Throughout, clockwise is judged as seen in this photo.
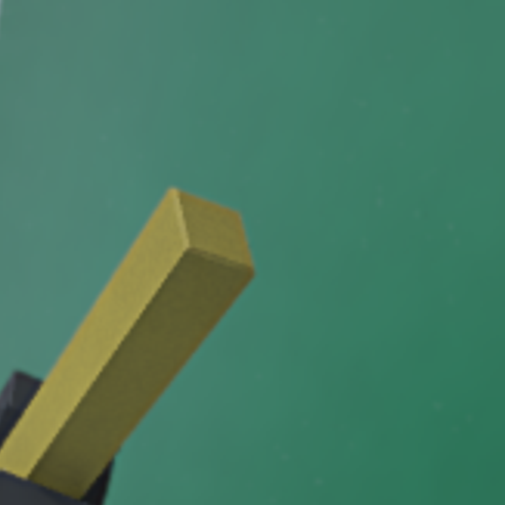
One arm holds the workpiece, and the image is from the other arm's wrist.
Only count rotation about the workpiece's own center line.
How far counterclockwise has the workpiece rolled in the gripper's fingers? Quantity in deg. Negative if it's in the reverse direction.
+14.7
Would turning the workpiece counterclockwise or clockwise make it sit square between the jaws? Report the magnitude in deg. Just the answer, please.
Clockwise, 14.7°
